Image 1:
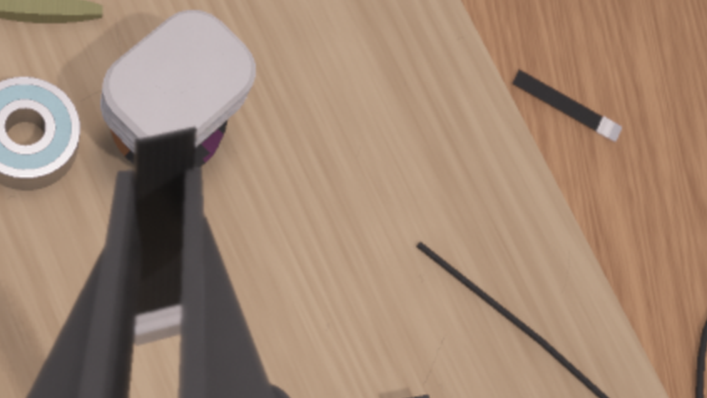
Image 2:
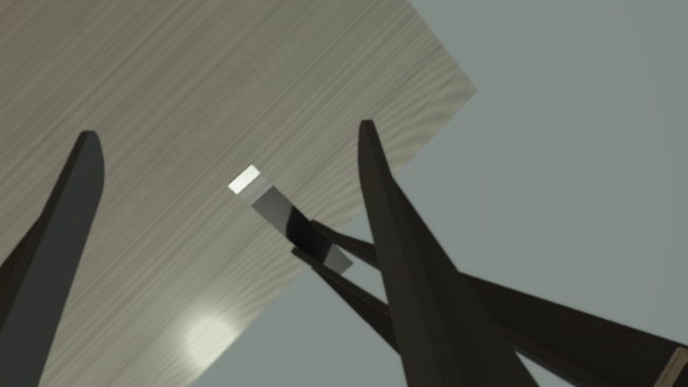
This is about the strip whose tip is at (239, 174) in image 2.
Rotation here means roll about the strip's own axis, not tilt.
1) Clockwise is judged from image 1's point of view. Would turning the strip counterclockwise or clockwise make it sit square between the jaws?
clockwise

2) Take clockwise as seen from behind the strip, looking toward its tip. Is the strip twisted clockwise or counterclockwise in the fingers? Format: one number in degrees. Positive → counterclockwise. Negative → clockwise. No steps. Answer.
18

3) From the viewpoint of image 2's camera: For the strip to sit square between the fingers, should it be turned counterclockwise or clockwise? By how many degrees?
counterclockwise, 18 degrees
